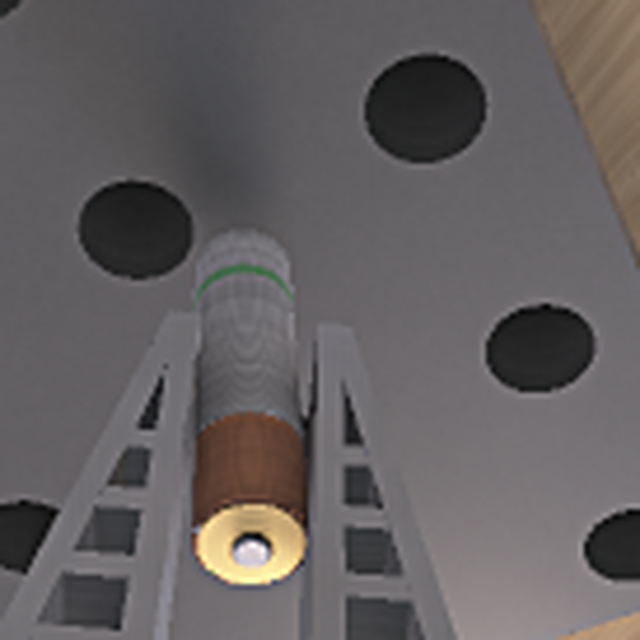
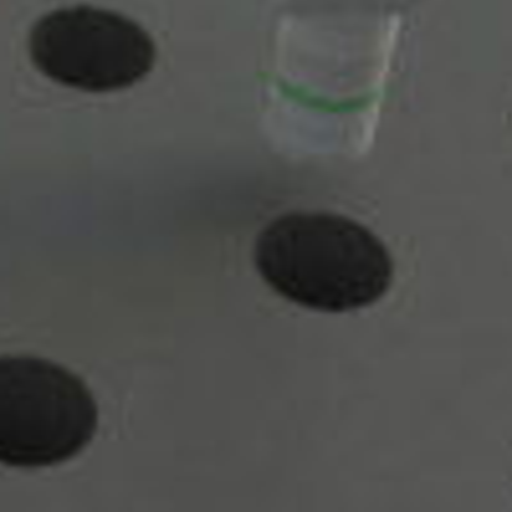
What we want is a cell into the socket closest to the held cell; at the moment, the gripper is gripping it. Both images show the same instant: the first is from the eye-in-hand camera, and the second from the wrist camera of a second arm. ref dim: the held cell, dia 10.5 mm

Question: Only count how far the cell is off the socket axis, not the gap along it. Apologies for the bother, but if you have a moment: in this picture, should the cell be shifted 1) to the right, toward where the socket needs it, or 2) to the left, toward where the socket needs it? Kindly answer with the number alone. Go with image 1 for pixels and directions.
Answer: 2
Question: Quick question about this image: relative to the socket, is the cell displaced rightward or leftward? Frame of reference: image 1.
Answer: It's displaced rightward.
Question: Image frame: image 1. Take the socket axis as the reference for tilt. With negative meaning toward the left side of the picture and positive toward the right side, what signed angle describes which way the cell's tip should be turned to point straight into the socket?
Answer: +2°
